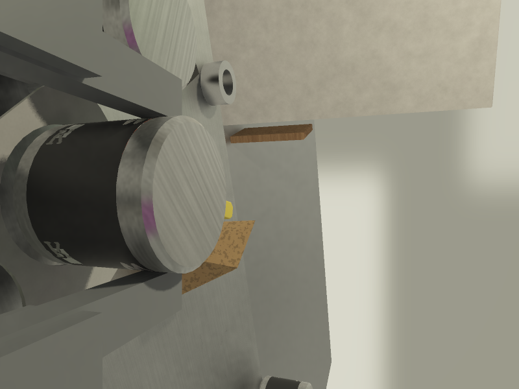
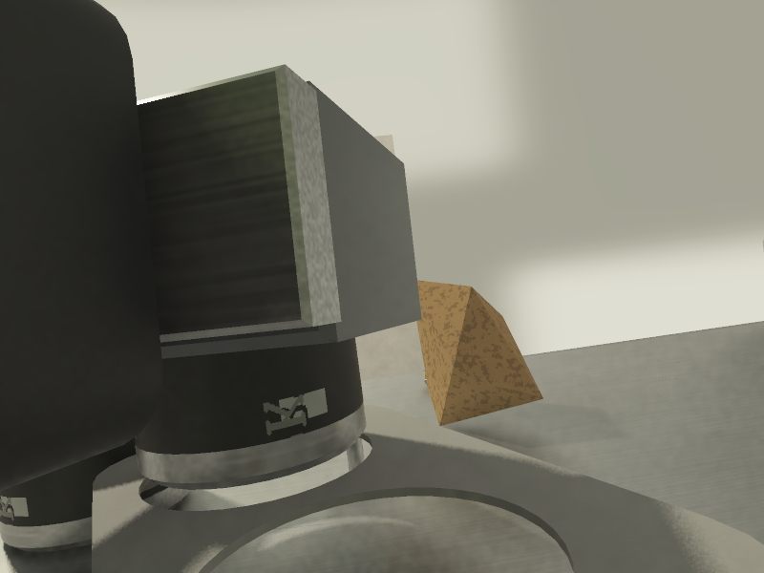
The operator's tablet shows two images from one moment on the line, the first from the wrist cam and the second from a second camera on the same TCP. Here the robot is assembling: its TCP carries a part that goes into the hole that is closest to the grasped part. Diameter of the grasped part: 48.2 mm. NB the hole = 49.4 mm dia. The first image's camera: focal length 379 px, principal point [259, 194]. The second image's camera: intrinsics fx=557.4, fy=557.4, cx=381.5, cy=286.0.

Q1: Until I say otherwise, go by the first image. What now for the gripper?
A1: It's lined up and straight, so slide it straight in.

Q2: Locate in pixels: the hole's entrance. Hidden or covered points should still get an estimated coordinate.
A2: [68, 194]

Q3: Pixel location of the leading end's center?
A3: [74, 194]

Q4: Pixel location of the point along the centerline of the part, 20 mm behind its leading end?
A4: [120, 194]

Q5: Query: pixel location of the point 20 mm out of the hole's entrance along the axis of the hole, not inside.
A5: [113, 194]

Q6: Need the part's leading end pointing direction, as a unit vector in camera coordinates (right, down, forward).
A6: [-0.94, 0.00, 0.34]

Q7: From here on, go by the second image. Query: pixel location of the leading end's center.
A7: [258, 448]

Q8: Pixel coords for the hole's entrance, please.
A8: [260, 460]

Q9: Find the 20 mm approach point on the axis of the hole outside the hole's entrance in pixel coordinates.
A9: [248, 370]

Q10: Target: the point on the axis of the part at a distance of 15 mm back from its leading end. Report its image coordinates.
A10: [249, 380]

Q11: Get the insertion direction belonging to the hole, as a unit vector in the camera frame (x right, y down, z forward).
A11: [0.13, 0.99, 0.03]

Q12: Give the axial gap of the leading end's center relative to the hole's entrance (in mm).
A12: 2.8

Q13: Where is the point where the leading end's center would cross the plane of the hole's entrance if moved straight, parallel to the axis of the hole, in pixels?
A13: [260, 460]

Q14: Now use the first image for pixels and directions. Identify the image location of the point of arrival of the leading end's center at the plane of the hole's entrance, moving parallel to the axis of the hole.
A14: [68, 194]

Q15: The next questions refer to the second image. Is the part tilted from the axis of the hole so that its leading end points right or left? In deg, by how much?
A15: 0°
